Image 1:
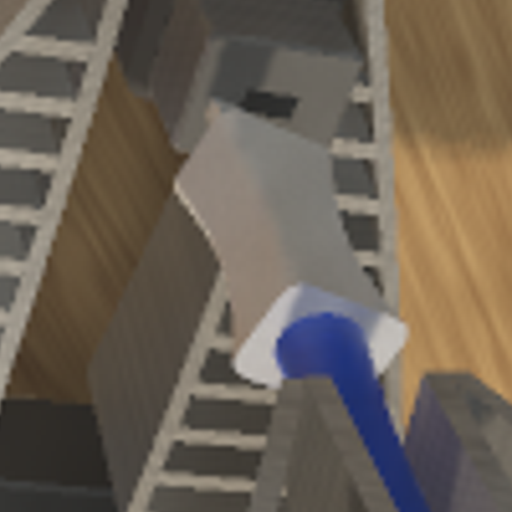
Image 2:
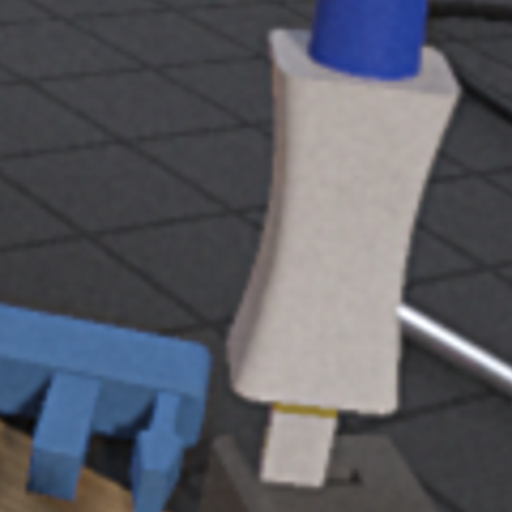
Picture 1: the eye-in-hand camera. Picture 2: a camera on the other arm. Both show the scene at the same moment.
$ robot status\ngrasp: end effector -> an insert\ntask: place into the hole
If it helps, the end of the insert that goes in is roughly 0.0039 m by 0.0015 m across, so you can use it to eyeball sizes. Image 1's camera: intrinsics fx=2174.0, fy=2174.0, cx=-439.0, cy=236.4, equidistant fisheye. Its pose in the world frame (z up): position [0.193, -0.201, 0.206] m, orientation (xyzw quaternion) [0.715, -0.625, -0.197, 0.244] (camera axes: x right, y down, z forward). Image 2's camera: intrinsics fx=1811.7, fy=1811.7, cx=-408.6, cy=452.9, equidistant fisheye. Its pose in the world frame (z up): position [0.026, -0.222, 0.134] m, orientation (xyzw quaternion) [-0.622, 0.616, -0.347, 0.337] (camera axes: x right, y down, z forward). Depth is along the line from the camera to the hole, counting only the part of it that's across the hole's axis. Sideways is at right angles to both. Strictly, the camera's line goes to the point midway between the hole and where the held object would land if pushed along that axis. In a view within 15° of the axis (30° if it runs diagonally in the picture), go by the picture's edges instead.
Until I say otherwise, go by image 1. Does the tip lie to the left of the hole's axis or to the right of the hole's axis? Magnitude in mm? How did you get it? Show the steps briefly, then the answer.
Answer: Tip at [230, 114], hole at [269, 104]
Gap along the axis ≈ 0.6 mm
Pushed straight in, it lands at [228, 110]
Its miss has a component of 39.0 px to the left
Scale that way ≈ 13.17 px/mm
Offset = 39.0 / 13.17 = 3.0 mm
=> 3.0 mm left
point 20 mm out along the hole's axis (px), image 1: [344, 265]
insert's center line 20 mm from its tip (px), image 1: [294, 278]
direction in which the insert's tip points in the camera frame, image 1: [0.03, -0.60, 0.80]
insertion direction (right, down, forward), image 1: [0.00, -0.59, 0.81]
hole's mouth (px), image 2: [327, 475]
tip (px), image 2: [290, 476]
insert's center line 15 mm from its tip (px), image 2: [331, 260]
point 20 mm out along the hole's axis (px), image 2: [389, 184]
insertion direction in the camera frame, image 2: [0.01, 0.85, 0.53]
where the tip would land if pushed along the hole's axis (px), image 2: [288, 483]

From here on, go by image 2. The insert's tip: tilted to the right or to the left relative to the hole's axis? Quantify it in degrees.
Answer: 1° right

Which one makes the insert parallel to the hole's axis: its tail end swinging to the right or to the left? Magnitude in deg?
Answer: 1° right
